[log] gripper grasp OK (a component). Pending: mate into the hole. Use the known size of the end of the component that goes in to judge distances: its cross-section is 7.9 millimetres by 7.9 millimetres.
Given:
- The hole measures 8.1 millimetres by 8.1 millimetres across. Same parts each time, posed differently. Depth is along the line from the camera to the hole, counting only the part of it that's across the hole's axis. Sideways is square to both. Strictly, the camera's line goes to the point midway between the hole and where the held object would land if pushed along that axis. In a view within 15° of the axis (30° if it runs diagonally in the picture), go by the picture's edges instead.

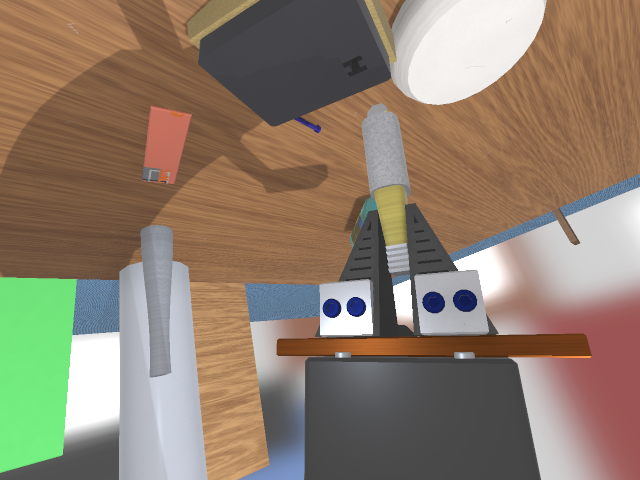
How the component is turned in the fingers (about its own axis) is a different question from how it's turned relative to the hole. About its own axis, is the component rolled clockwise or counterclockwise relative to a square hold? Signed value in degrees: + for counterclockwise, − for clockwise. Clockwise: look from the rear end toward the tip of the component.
0
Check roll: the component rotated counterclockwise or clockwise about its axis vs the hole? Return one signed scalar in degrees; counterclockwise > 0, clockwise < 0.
-5
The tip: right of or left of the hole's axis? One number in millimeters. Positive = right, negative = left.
+7.7
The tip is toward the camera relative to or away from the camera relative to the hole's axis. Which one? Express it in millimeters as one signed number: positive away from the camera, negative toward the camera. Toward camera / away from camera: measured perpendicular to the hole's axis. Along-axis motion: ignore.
+8.5

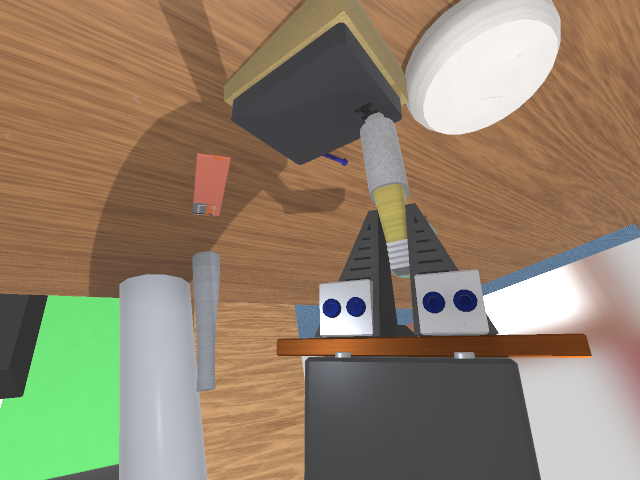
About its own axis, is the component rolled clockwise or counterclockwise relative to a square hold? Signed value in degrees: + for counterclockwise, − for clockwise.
0
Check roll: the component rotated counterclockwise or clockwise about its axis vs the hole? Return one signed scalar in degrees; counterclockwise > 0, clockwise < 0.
-14
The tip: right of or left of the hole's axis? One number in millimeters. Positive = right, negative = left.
+3.6
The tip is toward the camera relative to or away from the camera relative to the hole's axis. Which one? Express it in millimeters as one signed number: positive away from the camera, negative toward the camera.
-3.2

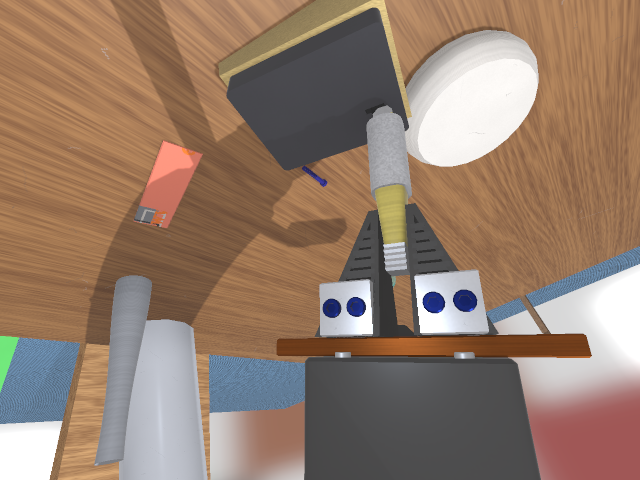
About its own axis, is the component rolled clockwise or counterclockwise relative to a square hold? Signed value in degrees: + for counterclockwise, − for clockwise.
0
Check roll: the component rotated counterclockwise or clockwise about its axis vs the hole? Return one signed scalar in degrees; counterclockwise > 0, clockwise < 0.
0
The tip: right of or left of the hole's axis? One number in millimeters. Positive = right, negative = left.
+3.0
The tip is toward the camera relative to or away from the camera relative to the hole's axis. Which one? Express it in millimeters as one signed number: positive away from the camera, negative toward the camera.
-1.7

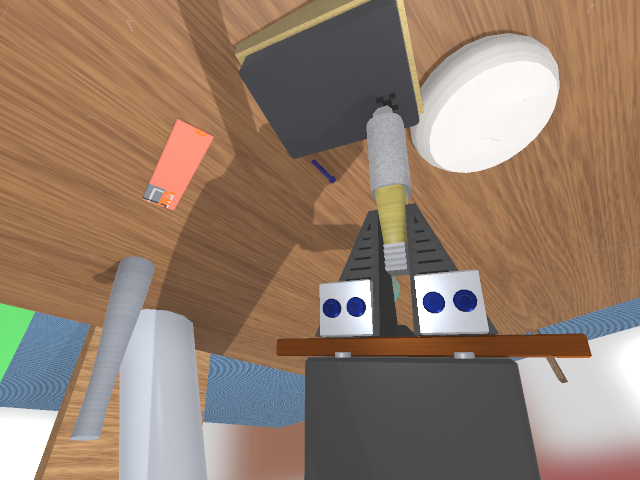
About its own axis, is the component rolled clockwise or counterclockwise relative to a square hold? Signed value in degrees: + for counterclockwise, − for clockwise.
0
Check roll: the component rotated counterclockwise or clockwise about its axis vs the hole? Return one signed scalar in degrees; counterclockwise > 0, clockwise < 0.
0
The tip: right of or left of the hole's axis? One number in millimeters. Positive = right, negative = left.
-1.6
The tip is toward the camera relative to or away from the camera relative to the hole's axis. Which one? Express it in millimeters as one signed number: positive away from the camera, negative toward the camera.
+0.2

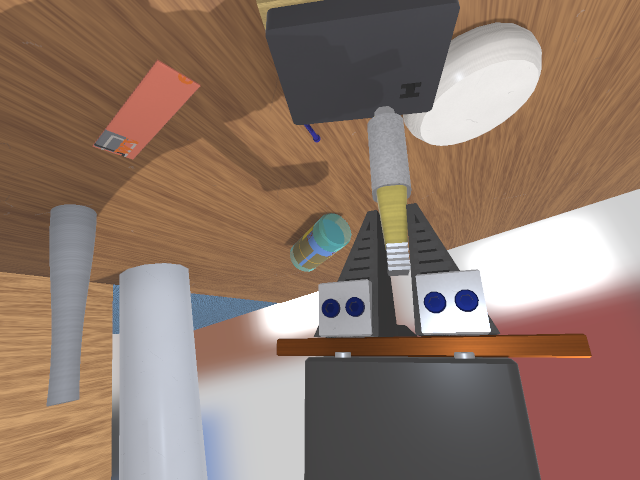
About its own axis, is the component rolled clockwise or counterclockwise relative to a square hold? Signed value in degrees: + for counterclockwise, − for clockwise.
-12
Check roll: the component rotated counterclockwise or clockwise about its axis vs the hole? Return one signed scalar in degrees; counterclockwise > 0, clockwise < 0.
+4
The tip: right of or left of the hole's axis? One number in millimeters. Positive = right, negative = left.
-11.6

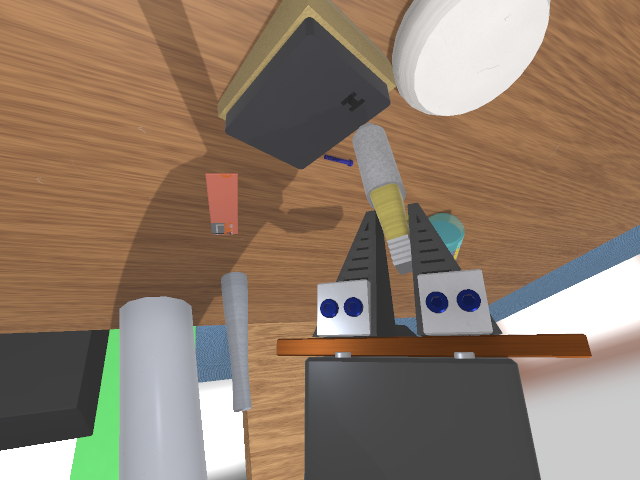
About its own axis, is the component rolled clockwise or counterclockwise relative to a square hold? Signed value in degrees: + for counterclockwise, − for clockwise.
+1
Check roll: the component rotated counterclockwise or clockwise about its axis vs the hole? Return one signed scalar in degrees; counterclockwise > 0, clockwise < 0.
-23
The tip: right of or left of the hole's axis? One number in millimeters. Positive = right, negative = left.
+4.1
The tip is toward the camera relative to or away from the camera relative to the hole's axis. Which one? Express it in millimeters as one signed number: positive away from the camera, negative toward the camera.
+5.9

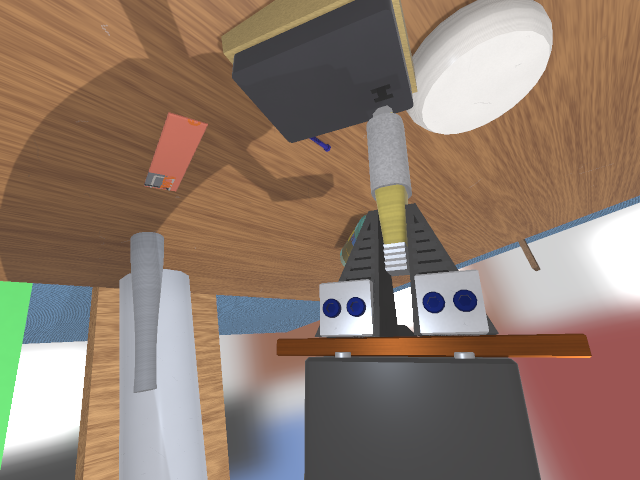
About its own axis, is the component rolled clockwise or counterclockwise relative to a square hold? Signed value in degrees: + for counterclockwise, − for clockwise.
0
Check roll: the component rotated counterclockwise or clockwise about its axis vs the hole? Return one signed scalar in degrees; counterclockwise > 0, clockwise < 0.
0
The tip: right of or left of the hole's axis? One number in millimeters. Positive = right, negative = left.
0.0
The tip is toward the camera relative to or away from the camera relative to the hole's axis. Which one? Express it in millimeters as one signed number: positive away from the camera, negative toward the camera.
0.0

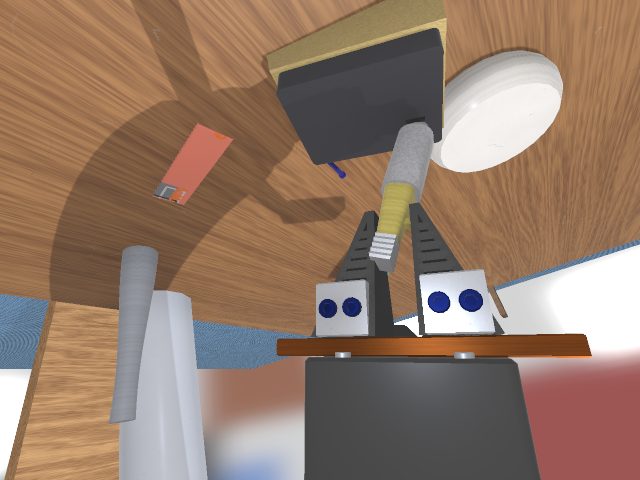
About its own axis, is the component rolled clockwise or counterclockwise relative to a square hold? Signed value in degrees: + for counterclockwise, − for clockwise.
-6
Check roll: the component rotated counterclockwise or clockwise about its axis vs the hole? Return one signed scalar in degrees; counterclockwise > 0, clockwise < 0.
+1
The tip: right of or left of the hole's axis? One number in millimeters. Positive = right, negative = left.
+1.7
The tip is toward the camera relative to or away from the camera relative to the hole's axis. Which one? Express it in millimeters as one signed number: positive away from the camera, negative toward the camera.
-2.4
